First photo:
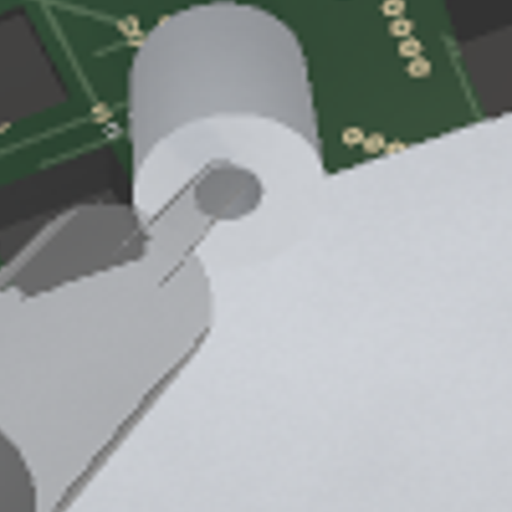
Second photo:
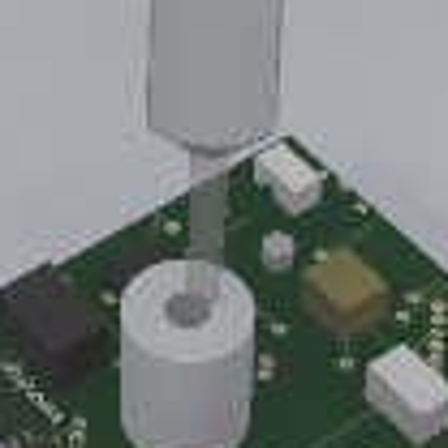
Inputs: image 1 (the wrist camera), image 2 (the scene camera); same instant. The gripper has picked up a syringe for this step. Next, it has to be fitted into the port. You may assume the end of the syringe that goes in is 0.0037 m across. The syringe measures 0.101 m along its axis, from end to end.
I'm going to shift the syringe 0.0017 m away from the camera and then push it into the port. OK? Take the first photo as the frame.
Not yet. Tilt the syringe's rear end 22 degrees right and 11 degrees away from the camera, pivoting on its tip. Then make that move, and guide it straight in.
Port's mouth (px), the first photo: (228, 193)
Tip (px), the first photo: (223, 179)
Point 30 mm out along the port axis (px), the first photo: (257, 472)
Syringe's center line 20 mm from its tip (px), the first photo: (108, 302)
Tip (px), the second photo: (203, 298)
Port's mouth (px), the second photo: (187, 310)
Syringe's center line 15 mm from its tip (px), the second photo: (209, 155)
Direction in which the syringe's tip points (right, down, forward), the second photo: [0.01, 0.94, 0.34]
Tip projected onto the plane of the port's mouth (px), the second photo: (203, 303)
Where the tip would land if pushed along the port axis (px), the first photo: (222, 173)

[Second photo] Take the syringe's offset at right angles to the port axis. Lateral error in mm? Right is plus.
1.5 mm

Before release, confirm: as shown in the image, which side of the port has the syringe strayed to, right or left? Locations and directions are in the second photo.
Right

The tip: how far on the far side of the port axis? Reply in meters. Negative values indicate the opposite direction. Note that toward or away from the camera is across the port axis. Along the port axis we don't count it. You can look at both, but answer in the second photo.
0.0009

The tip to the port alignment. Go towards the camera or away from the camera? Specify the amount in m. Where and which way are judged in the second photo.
0.0009 m towards
